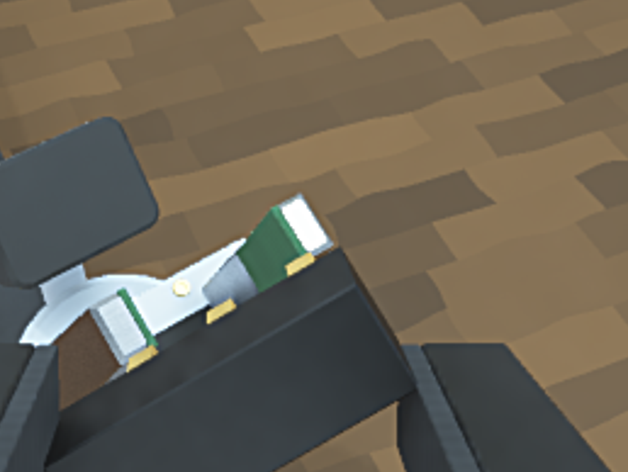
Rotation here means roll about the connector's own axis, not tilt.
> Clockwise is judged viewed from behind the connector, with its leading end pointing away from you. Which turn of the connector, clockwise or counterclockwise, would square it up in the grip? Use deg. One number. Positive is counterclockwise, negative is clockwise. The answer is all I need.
-31
